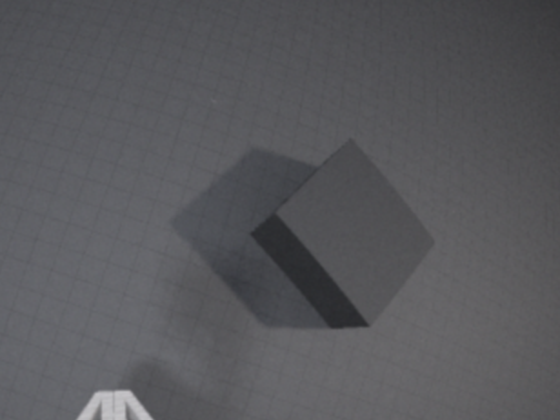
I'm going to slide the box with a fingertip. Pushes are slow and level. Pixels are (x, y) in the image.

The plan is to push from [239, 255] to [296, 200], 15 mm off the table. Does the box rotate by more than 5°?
Yes.
